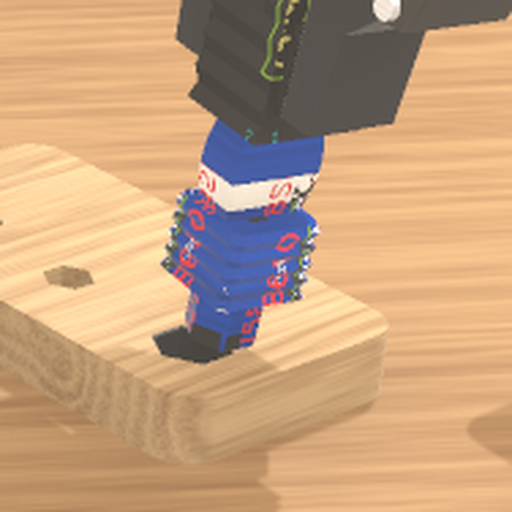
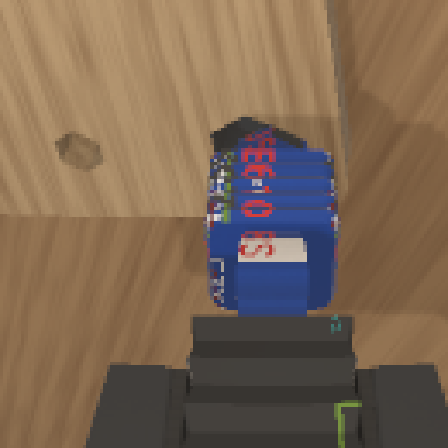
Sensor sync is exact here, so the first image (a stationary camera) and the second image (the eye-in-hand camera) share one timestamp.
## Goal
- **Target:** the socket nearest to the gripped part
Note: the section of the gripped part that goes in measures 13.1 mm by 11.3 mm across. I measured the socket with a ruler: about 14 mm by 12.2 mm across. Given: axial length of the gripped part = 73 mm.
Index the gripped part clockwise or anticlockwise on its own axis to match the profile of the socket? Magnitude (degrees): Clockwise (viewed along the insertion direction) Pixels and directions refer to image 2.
anticlockwise, 8°
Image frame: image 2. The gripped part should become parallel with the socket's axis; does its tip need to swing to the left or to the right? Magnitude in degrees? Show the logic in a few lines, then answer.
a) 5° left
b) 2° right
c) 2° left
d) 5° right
Tip at x=272, y=155
50 mm back along its center line: x=272, y=407
If it were straight, that would be at x=233, y=420
The difference has a component of 35.6 px to the right
At about 8.28 px/mm, that's 35.6 / 8.28 = 4.3 mm
Its rear end leans asin(4.3 / 50) = 5° that way, so its tip points to the left
=> d
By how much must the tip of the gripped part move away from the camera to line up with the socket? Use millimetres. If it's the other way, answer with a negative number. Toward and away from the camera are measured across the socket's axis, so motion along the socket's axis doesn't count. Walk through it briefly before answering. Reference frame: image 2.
Image 2: tip at x=272, y=155, socket at x=251, y=148
Image 1: tip at x=218, y=333, socket at x=192, y=344
Let g be the gap along the axis, d the offset away from image 2's camera, and s the offset to the right in image 2
s ≈ 3.6 mm
In image 2 it looks 0.4 mm out along the axis: 0.68 g + 0.74 d - 0.01 s = 0.4
In image 1 it looks 2.5 mm out along the axis: 0.89 g - 0.25 d - 0.39 s = 2.5
Solving: g = 3.6 mm, d = -2.7 mm
=> +2.7
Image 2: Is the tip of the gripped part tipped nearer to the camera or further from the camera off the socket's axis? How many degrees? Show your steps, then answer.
If it were straight, the gripped part would be seen about 43° from end-on
It's seen about 39° from end-on
Its rear end leans 43 - 39 = 4° nearer to the camera, so its tip points further from the camera
=> further, 4°
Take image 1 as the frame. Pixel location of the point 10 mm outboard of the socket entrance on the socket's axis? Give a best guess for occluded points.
x=197, y=294
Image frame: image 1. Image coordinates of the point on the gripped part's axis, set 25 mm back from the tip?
x=248, y=211
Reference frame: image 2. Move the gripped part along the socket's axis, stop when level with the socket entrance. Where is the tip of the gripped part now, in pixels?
x=274, y=140
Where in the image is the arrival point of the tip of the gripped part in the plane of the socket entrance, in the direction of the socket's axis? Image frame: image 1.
x=216, y=351
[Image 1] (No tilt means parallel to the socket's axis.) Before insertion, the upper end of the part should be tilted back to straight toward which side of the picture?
Left
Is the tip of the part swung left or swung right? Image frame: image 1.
It's swung left.
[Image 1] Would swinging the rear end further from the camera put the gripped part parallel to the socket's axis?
yes
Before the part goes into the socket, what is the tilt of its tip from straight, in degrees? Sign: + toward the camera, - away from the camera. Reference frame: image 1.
-2°
